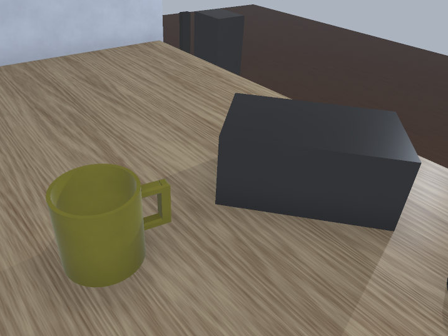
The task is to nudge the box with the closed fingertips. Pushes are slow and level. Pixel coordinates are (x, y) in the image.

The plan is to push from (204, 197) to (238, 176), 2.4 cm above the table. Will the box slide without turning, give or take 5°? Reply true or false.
false
